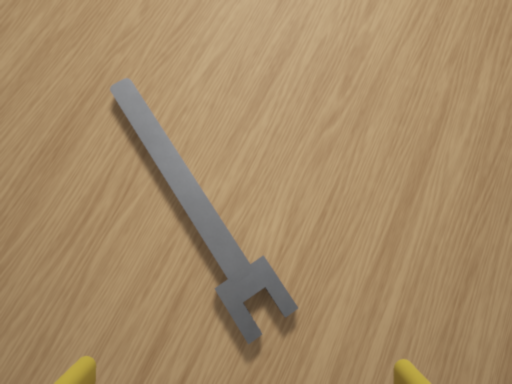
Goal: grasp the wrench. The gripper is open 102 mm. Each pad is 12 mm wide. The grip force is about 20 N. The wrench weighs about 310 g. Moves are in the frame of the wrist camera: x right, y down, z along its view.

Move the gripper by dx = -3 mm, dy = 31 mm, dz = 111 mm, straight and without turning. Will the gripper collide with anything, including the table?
Yes
